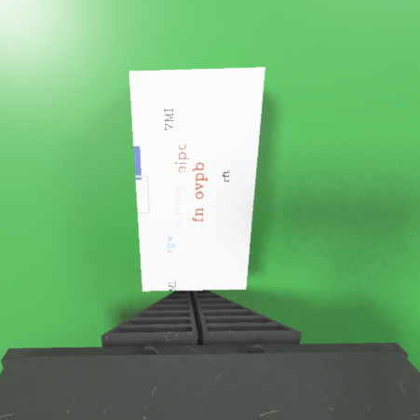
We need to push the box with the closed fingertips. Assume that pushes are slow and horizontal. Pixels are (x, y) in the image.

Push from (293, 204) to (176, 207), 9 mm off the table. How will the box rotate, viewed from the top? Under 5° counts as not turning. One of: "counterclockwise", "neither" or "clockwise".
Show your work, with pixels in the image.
In the image, it goes mostly left.
The center of mass is at (191, 184).
The push's line passes below the center of mass.
Pushing left, below the center of mass, turns it clockwise.
Answer: clockwise
